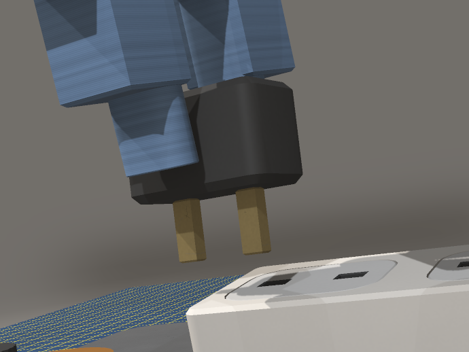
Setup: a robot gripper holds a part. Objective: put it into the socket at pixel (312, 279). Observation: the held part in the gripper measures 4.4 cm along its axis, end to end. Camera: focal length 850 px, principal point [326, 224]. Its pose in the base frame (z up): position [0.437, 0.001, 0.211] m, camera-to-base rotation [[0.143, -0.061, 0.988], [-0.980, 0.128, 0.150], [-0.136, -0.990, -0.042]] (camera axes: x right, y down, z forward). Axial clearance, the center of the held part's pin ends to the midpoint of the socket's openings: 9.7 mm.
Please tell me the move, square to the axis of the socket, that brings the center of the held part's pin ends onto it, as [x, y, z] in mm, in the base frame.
[3.1, -21.8, 0.7]

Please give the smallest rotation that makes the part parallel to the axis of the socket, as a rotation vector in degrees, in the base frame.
[-1, -10, 0]

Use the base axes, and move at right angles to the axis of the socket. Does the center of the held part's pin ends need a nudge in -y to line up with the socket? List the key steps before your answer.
Move right ≈ 22.0 mm, along [0.23, -0.97, 0.04]
Move away from the camera ≈ -2.0 mm, along [0.97, 0.23, 0.09]
y: 22.0 × -0.97 + -2.0 × 0.23 = -21.8 mm
Answer: Yes

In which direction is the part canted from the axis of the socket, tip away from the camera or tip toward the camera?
Toward

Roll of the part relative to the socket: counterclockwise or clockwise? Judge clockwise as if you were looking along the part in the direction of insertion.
Clockwise

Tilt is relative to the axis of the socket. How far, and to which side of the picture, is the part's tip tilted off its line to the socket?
4° to the left

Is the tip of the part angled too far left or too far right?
Too far left

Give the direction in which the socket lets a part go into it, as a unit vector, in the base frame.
[0.10, -0.02, -0.99]

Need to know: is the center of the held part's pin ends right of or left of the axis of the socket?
Left

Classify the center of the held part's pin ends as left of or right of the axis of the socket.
Left
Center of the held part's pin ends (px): [224, 258]
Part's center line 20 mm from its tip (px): [215, 183]
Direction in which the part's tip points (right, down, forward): [0.12, 0.99, -0.03]
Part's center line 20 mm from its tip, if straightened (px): [210, 184]
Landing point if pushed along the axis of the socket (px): [231, 292]
